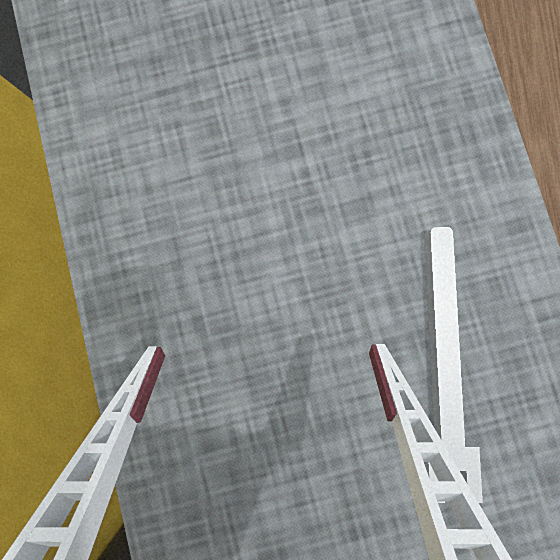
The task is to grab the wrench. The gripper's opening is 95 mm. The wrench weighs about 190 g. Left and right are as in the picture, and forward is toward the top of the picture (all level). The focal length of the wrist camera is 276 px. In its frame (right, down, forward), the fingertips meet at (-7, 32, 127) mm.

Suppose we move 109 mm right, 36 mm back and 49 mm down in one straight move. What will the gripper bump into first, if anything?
Nothing

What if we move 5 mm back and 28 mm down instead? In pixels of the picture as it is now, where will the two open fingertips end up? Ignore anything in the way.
(185, 349) and (354, 347)

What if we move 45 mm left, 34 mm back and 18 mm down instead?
(91, 409) and (272, 408)

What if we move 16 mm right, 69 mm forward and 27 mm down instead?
(215, 220) and (382, 216)
